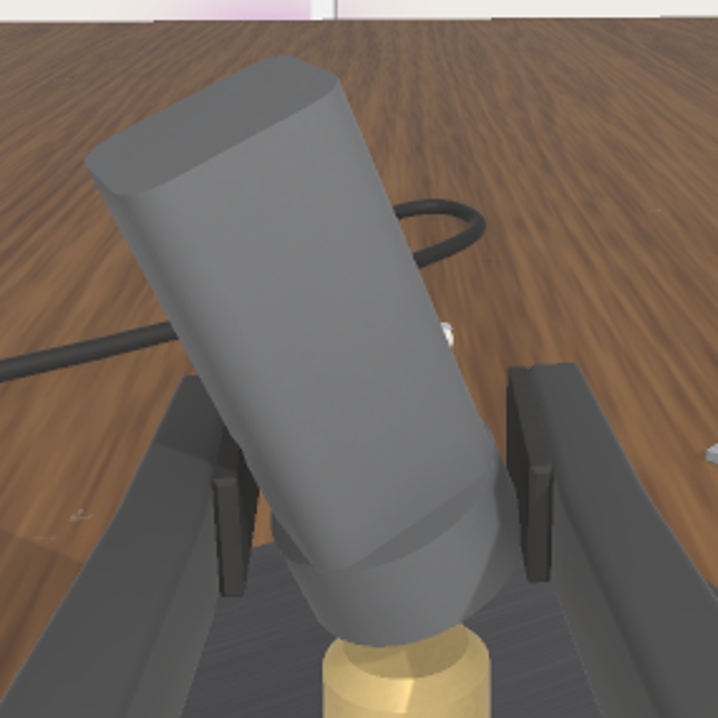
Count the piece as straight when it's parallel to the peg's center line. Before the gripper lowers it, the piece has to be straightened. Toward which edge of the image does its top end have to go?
Right

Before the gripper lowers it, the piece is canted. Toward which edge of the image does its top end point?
Left

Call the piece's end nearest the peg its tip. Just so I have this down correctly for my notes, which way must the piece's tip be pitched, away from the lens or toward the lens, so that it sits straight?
Toward

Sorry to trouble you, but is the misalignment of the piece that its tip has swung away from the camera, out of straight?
Yes

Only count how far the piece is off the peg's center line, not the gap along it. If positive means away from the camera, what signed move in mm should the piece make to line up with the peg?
-2.4 mm

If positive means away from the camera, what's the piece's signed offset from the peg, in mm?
+2.4 mm

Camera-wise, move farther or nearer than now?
Nearer

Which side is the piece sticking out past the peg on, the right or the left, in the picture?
right

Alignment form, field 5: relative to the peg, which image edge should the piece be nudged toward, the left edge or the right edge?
Left edge
